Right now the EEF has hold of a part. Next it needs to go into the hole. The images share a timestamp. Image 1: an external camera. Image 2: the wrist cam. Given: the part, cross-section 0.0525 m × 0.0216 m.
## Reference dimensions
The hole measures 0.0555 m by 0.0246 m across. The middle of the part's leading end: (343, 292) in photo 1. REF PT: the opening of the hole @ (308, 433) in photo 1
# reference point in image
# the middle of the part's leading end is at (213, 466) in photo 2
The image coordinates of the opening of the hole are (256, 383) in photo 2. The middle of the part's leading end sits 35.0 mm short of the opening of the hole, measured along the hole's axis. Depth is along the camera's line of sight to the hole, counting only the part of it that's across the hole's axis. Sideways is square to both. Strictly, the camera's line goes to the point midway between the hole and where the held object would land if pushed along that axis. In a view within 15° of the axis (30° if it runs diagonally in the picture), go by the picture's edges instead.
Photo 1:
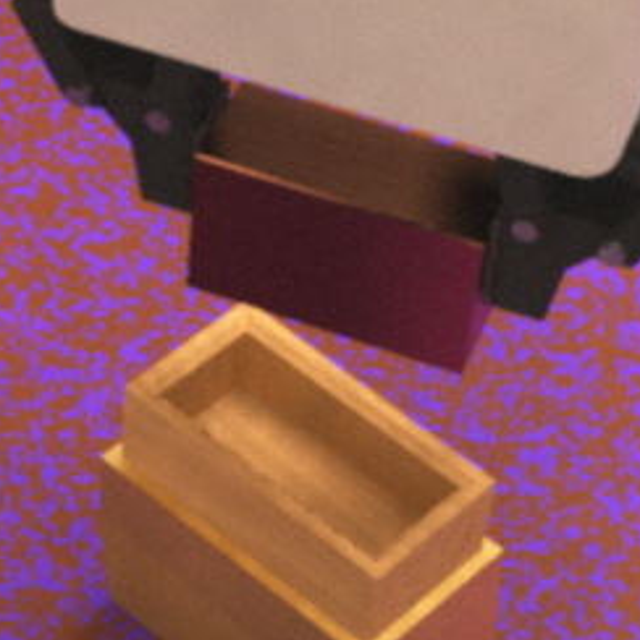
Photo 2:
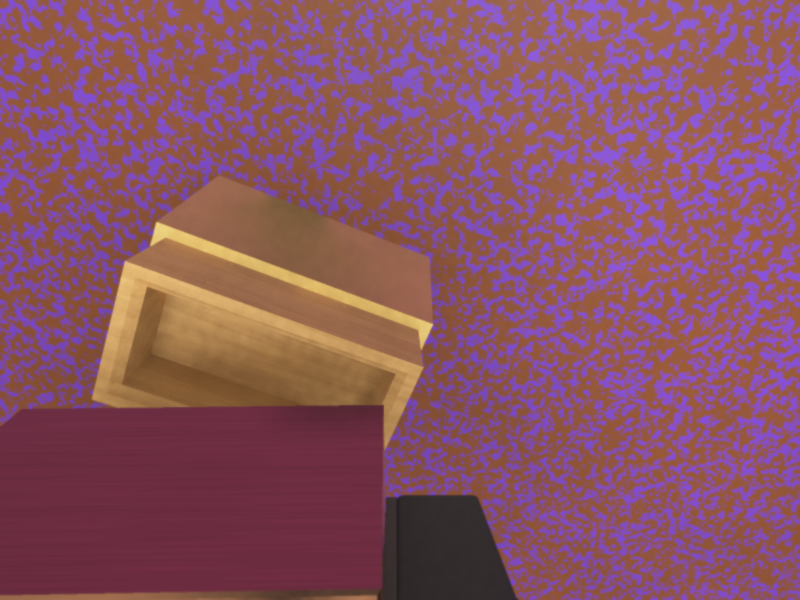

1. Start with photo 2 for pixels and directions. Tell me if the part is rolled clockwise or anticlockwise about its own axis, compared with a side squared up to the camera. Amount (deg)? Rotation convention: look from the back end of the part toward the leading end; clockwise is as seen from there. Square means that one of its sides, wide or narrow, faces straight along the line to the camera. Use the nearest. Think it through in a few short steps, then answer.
Across its leading end, its midline runs from (40, 469) to (384, 464)
Square to the camera, that would run from (42, 398) to (366, 527)
So it's rolled about 28° anticlockwise
Answer: 28 degrees anticlockwise
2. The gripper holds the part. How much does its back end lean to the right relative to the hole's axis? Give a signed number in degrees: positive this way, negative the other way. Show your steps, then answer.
Leading end at (213, 466)
20 mm back along its center line: (161, 573)
If it were straight, that would be at (161, 574)
The difference has a component of 0.1 px to the left
At about 8.64 px/mm, that's 0.1 / 8.64 = 0.0 mm
Its back end leans asin(0.0 / 20) = 0° that way
Answer: 0
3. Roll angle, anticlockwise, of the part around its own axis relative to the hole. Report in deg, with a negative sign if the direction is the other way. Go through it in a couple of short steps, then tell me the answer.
Across its leading end, its midline runs from (40, 469) to (384, 464)
Matched to the hole, that would run from (38, 412) to (373, 516)
So it's rolled about 22° anticlockwise
Answer: 22
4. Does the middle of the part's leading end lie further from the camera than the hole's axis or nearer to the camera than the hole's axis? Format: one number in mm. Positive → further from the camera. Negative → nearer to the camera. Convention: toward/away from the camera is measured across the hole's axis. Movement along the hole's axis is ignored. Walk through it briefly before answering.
Photo 2: leading end at (213, 466), hole at (256, 383)
Photo 1: leading end at (343, 292), hole at (308, 433)
Let g be the gap along the axis, d the offset away from photo 2's camera, and s the offset to the right in photo 2
s ≈ -0.5 mm
In photo 2 it looks 14.0 mm out along the axis: 0.52 g + 0.85 d = 14.0
In photo 1 it looks 26.3 mm out along the axis: 0.66 g - 0.55 d - 0.51 s = 26.3
Solving: g = 35.2 mm, d = -5.1 mm
Answer: -5.1
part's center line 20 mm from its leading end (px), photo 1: (353, 213)
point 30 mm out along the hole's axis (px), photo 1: (321, 325)
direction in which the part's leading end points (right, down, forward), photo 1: [-0.08, 0.65, 0.76]
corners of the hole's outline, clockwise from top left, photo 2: (142, 289), (395, 378), (356, 465), (117, 389)
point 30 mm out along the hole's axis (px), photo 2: (214, 471)
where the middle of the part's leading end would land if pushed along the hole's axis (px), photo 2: (263, 363)
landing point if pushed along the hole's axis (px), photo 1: (326, 419)
